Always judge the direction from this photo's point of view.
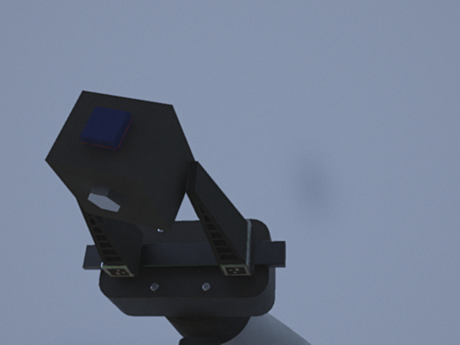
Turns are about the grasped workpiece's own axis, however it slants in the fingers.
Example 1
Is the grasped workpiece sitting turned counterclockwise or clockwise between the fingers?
Clockwise
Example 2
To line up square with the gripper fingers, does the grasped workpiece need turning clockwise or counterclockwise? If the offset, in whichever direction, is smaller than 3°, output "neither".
Counterclockwise
